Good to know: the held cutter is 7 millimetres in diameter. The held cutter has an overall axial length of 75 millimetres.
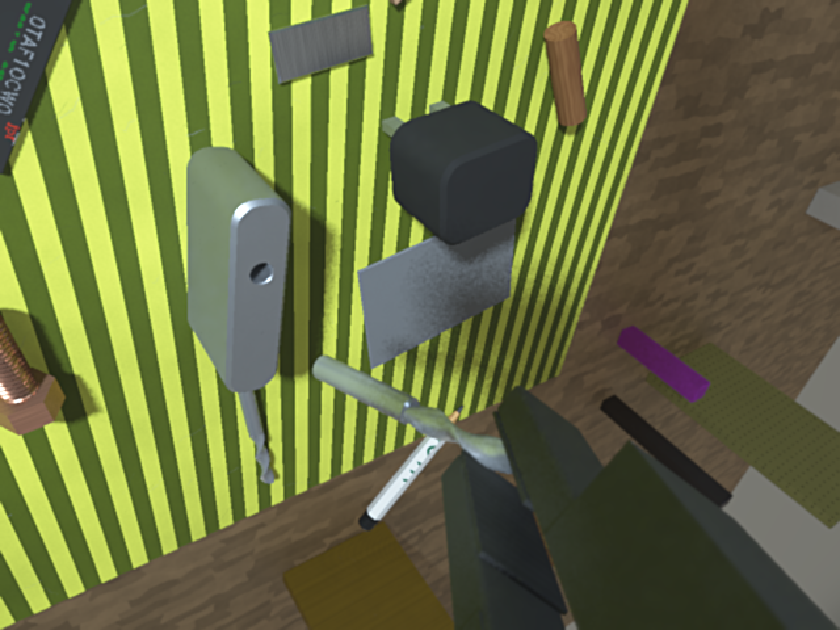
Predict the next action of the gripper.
Swing the held cutter's rear end 19° to the left and 6° further from the camera, pivoting on its leading end. Shift the held cutter 0.29 cm to the right and 0.12 cm nearer to the camera. Then push it straight in.
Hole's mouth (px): (261, 273)
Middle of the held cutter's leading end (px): (321, 366)
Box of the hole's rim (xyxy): [250, 263, 272, 283]
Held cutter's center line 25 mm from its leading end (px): (386, 399)
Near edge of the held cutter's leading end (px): (316, 360)
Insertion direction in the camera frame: [-0.56, -0.56, 0.61]
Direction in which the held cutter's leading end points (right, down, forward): [-0.75, -0.28, 0.59]
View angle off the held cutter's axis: 47°
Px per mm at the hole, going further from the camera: 2.4
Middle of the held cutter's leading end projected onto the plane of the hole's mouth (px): (256, 281)
